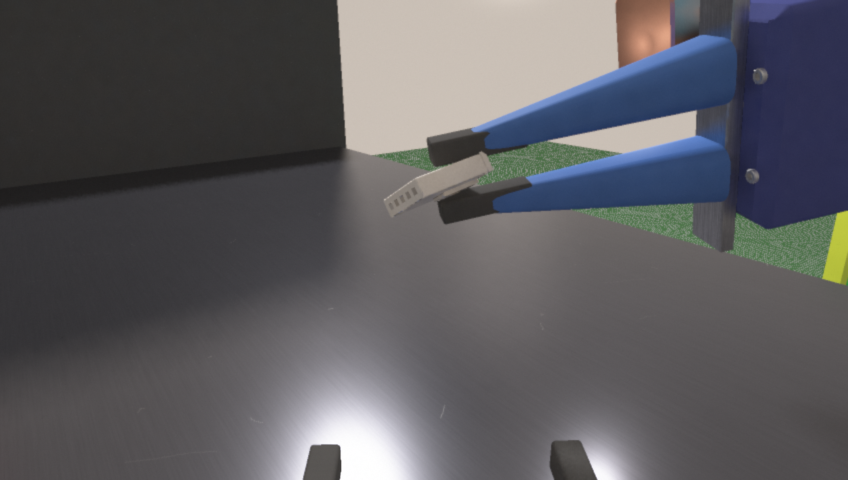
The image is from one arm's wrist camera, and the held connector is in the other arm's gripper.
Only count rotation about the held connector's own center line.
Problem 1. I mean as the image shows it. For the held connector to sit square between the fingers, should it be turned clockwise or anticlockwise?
Clockwise
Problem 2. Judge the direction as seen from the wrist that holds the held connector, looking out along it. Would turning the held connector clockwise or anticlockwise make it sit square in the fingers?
Anticlockwise
